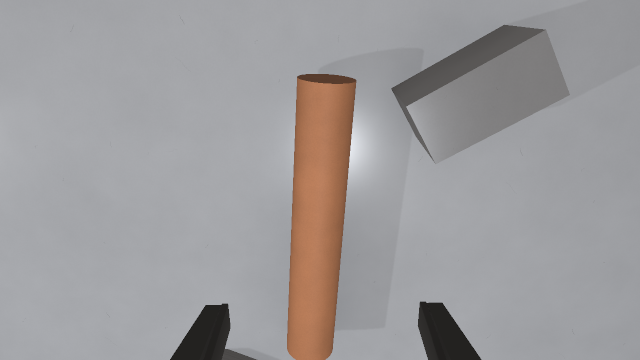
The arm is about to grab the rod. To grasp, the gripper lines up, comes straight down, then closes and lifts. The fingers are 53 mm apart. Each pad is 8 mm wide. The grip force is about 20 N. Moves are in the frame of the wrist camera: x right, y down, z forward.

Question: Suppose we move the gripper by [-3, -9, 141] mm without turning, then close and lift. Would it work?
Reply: No.
